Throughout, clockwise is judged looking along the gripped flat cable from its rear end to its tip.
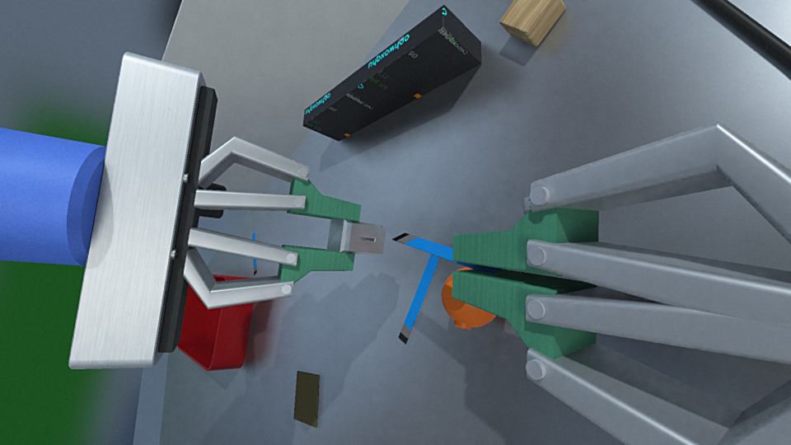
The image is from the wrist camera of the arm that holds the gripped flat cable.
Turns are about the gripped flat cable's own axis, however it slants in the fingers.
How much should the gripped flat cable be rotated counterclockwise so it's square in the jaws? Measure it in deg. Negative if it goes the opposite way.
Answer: -22.9
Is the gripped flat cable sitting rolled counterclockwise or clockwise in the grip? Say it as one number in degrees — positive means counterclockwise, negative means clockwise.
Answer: 22.9
